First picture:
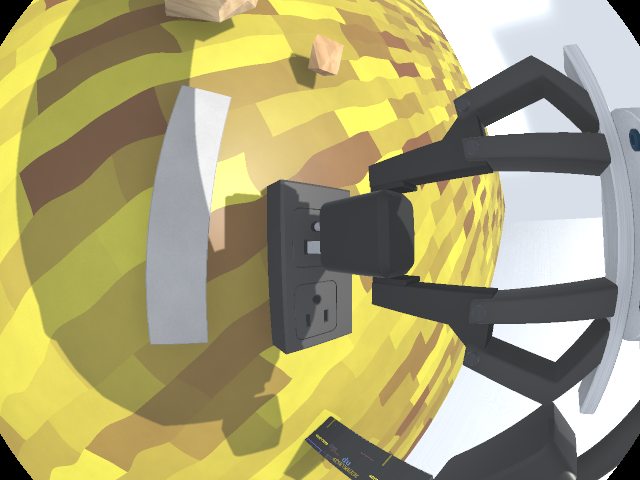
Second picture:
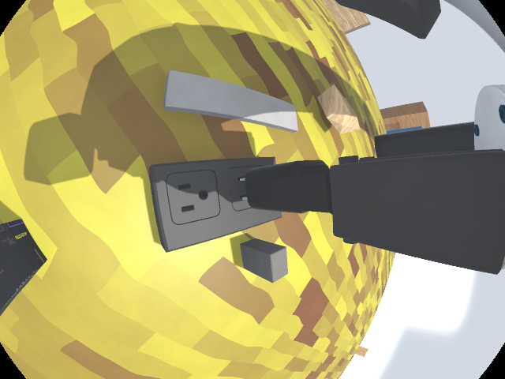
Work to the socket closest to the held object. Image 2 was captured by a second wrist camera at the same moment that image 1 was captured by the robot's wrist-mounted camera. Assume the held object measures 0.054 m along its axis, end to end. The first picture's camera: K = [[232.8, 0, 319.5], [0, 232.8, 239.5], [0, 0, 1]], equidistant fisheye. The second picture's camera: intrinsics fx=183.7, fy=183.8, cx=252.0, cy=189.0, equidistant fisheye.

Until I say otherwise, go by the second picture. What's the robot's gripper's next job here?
It's lined up and straight, so guide it straight in.
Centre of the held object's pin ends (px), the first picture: (317, 237)
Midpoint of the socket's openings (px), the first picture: (315, 237)
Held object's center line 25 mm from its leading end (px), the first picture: (349, 236)
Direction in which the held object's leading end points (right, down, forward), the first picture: [-0.61, 0.02, 0.79]
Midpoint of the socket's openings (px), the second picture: (249, 187)
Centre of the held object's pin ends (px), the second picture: (250, 187)
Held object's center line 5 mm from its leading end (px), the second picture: (255, 187)
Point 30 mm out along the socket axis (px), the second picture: (280, 185)
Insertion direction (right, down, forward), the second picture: [-0.61, 0.02, 0.79]
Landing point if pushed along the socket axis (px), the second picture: (249, 187)
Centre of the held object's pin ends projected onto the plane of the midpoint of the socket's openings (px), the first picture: (316, 237)
